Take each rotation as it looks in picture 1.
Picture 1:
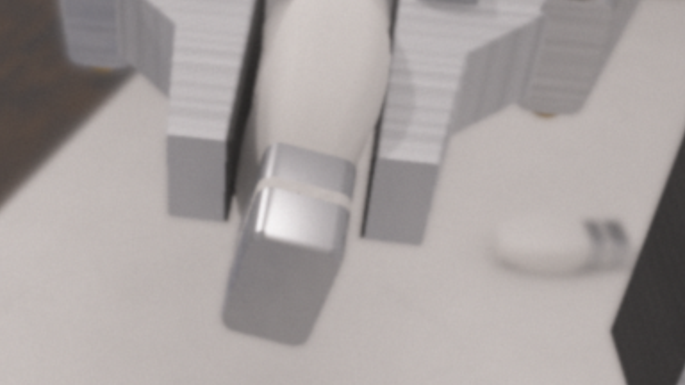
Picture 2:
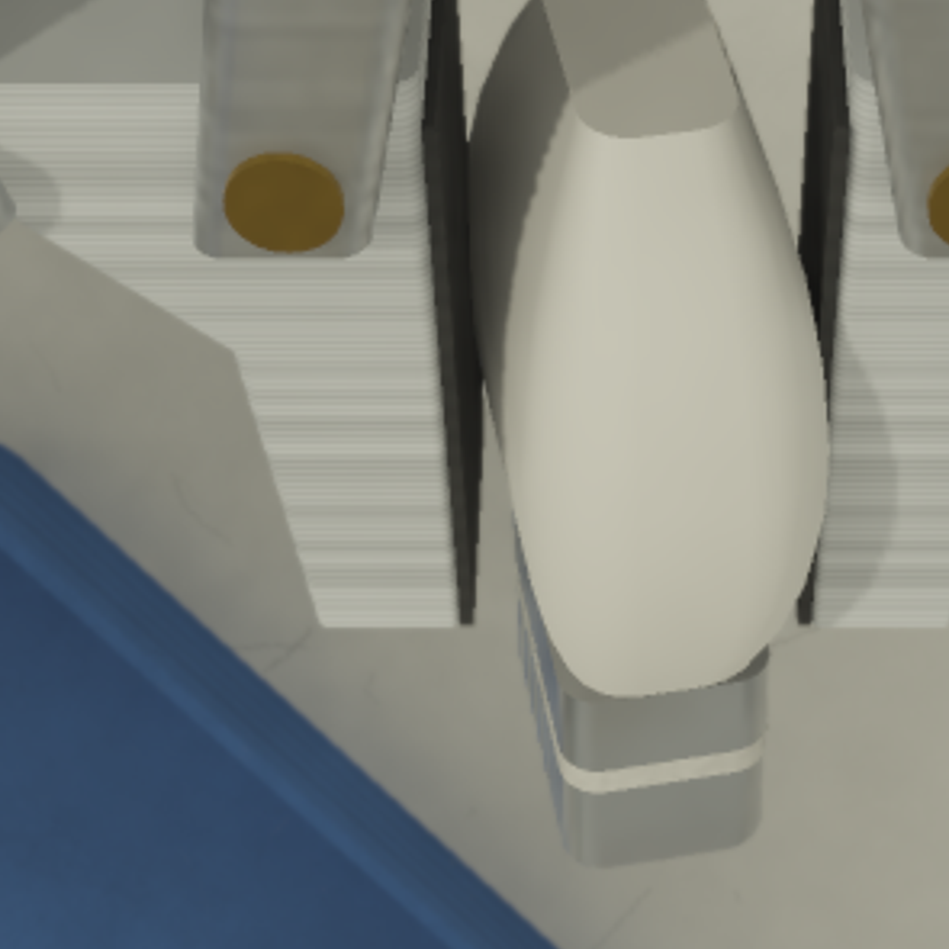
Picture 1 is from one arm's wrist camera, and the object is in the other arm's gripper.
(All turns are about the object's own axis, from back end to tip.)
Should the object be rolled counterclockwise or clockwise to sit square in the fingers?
Counterclockwise
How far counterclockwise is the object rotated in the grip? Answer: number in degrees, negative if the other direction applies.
-11
